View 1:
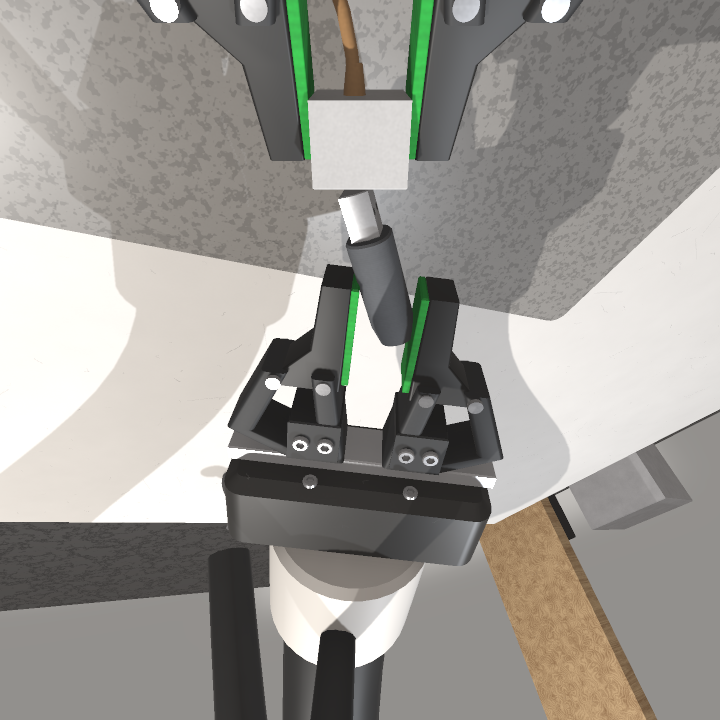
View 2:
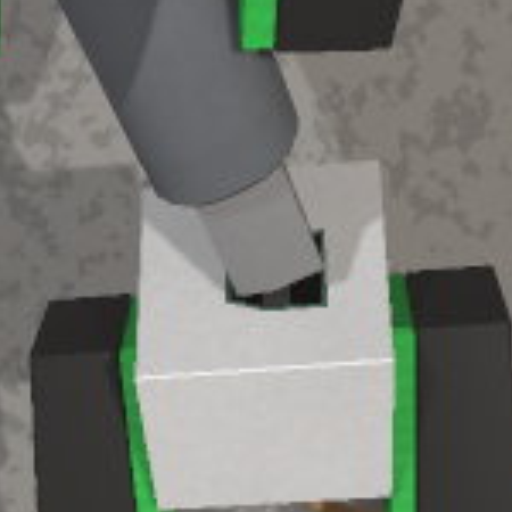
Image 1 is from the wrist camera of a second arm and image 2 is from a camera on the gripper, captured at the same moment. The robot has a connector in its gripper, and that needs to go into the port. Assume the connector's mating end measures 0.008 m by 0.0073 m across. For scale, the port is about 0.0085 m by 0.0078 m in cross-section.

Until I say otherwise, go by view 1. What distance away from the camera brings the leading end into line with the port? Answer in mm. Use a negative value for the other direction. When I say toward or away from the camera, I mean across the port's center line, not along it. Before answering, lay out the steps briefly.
View 1: leading end at (355, 189), port at (355, 177)
View 2: leading end at (273, 258), port at (275, 271)
Let g be the gap along the axis, d the offset away from view 1's camera, and s the offset to the right in view 1
s ≈ 0.1 mm
In view 1 it looks 2.8 mm out along the axis: 0.97 g - 0.23 d = 2.8
In view 2 it looks 1.0 mm out along the axis: 0.73 g + 0.68 d + 0.03 s = 1.0
Solving: g = 2.6 mm, d = -1.3 mm
Answer: 1.3

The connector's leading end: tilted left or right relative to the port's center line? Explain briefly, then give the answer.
Leading end at (355, 189)
30 mm back along its center line: (385, 294)
If it were straight, that would be at (355, 299)
The difference has a component of 29.2 px right
At about 3.54 px/mm, that's 29.2 / 3.54 = 8.2 mm
Its rear end leans asin(8.2 / 30) = 16° that way, so its leading end points left
Answer: left

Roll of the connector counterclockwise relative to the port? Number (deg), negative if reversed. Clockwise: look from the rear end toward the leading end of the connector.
11

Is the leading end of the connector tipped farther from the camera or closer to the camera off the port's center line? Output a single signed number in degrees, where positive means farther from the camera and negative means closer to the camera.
-1
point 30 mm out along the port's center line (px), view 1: (355, 288)
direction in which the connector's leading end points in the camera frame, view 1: [-0.27, -0.77, -0.57]
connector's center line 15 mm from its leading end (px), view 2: (209, 116)
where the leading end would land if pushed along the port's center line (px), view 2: (275, 282)
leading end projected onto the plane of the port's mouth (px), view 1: (355, 178)

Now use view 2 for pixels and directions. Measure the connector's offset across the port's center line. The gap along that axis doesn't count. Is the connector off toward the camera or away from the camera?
toward the camera

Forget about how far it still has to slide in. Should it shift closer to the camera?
No
